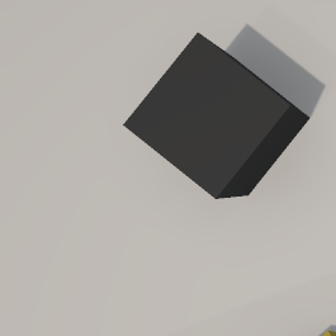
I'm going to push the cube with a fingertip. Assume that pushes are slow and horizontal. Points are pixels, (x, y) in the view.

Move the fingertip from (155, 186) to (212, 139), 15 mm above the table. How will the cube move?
It slides along with almost no turn.
